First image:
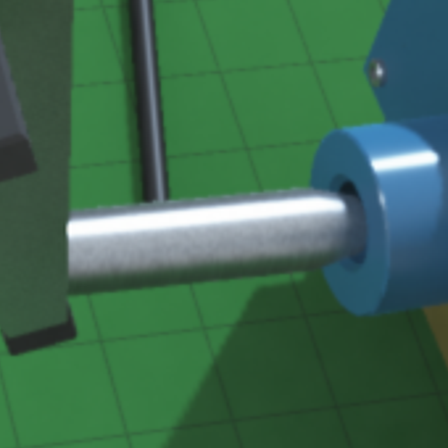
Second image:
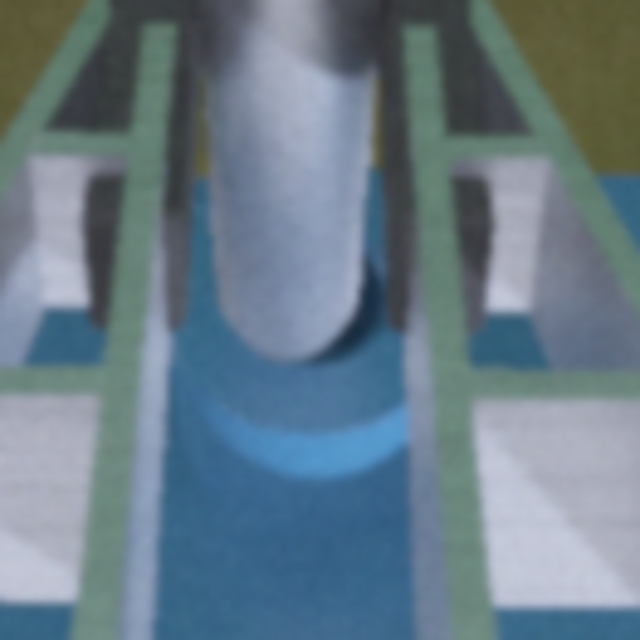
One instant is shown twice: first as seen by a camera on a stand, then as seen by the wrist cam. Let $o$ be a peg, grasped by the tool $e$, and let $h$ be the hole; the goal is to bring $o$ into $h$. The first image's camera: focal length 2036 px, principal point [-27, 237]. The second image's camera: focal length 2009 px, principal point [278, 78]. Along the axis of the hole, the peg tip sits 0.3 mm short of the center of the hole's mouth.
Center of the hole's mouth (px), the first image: [346, 223]
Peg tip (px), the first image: [355, 224]
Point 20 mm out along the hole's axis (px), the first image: [223, 241]
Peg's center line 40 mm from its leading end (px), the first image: [102, 250]
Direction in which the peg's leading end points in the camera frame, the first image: [0.97, -0.09, 0.22]
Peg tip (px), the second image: [287, 319]
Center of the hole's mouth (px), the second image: [314, 289]
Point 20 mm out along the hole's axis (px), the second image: [310, 185]
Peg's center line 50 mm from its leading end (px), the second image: [289, 36]
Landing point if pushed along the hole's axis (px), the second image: [287, 321]
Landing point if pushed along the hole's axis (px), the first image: [357, 224]
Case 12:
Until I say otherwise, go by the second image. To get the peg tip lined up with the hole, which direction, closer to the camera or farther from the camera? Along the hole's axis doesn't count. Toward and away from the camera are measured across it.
Farther
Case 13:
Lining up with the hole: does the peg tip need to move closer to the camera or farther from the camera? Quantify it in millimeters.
Farther, 3.1 mm
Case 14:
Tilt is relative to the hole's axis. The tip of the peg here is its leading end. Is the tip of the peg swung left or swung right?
It's swung left.
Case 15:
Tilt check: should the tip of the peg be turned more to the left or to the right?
right
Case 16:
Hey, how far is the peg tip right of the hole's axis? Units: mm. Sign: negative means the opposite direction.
-2.7
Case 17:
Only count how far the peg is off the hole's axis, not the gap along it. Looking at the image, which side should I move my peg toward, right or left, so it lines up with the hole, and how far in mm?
Right, 2.7 mm
